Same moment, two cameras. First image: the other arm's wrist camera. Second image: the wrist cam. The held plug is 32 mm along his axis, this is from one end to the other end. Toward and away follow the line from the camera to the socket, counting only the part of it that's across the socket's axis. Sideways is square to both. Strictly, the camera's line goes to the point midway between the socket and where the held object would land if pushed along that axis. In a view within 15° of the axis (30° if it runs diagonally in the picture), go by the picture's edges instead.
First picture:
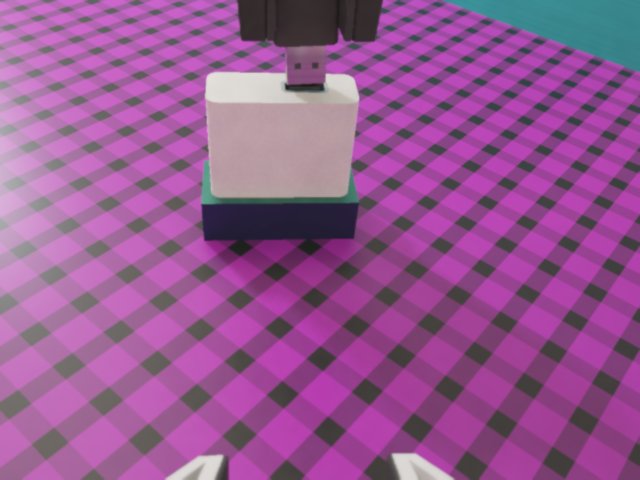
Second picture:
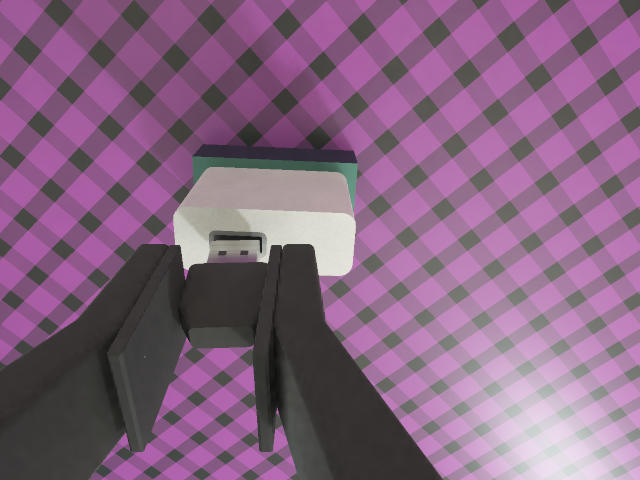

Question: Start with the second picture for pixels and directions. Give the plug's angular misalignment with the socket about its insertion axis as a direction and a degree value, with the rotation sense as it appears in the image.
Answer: anticlockwise 3 deg

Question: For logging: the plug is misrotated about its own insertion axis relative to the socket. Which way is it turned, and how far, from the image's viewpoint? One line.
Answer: counterclockwise 3 degrees

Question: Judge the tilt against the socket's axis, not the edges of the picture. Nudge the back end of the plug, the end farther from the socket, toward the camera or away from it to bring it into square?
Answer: Toward the camera

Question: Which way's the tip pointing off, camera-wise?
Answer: Toward the camera.

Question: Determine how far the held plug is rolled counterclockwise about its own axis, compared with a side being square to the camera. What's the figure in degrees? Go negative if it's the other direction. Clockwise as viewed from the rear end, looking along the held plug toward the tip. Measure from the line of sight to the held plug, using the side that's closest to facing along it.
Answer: 12

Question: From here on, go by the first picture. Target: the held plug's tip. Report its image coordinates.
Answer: [305, 81]

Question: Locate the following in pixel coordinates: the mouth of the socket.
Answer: [304, 86]

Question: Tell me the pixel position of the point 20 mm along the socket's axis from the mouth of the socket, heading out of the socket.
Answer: [308, 24]

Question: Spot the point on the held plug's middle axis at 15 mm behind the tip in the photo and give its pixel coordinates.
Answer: [305, 32]

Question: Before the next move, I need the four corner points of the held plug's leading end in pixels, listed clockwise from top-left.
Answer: [285, 80], [323, 78], [326, 83], [286, 85]

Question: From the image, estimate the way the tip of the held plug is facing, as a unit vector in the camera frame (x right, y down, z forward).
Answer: [0.00, 0.83, 0.56]

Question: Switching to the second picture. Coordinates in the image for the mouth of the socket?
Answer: [238, 244]

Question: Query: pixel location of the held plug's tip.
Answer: [236, 247]

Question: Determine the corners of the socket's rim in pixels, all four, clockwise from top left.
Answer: [213, 234], [262, 236], [262, 253], [214, 251]

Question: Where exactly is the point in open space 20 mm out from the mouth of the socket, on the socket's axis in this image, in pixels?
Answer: [225, 282]

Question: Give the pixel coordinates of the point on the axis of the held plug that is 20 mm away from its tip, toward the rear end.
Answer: [228, 298]

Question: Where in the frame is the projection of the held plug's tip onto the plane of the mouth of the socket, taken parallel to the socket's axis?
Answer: [237, 244]

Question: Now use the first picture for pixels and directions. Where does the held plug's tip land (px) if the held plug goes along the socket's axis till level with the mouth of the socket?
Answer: [305, 86]

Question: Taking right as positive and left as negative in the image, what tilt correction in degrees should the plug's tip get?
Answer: -4°

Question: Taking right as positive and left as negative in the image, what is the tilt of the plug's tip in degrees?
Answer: 4°
